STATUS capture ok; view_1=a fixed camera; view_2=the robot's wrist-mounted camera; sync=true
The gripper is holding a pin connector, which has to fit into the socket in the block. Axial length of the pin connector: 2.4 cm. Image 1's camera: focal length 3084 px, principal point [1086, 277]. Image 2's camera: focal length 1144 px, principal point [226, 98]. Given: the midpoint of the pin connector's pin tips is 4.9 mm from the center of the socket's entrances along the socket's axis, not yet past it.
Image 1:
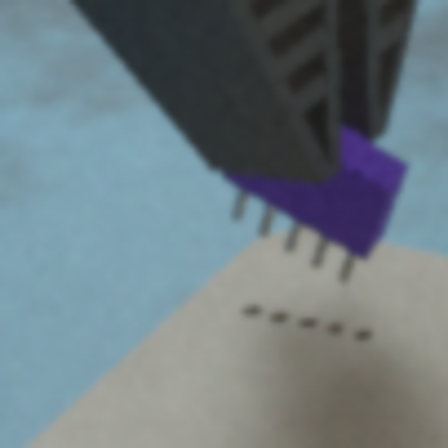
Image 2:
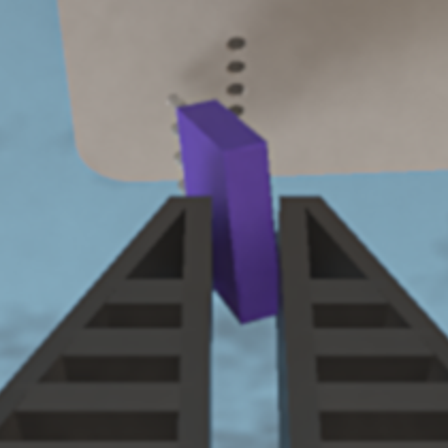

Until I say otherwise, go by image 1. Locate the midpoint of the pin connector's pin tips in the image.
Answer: [290, 248]

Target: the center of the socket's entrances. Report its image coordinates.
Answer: [307, 322]

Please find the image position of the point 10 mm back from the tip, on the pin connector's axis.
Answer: [304, 201]

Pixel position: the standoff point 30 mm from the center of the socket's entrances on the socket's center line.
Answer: [284, 85]

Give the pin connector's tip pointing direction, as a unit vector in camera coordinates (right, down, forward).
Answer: [-0.37, 0.51, 0.78]

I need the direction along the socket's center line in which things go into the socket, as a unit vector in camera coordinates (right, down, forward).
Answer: [-0.05, 0.86, 0.51]

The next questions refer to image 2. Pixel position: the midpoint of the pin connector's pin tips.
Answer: [179, 157]

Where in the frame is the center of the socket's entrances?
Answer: [236, 90]

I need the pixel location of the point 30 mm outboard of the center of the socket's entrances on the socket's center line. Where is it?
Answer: [255, 307]

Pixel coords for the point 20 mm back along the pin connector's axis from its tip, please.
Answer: [241, 221]

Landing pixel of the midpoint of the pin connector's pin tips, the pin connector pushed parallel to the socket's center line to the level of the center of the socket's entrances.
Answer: [178, 126]

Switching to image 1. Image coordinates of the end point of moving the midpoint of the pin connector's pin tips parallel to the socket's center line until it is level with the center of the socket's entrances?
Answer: [293, 284]

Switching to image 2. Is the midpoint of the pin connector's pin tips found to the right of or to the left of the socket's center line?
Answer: Left

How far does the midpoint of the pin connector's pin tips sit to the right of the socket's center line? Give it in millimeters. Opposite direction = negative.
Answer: -7.0

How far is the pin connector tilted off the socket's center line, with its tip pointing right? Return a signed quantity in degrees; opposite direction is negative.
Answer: -18.0

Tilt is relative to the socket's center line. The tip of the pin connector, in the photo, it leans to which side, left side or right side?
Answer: left

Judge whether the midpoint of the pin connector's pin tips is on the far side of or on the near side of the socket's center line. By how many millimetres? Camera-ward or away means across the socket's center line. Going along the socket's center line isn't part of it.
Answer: Far side, 5.4 mm

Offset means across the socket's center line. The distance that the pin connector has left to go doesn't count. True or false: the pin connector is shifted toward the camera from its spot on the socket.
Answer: False

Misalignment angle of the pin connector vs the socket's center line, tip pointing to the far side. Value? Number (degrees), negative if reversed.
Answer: 26.5

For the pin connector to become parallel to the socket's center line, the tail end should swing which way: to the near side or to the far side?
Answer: Far side

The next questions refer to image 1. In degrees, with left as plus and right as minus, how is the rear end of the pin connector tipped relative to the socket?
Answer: -12.2°
